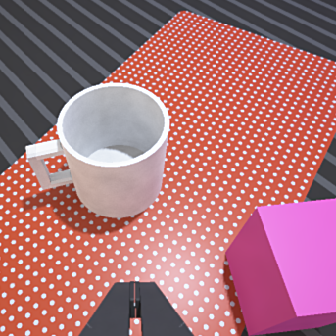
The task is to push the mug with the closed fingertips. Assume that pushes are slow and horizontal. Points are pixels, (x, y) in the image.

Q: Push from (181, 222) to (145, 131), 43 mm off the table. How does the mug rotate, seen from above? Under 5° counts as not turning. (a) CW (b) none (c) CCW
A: c
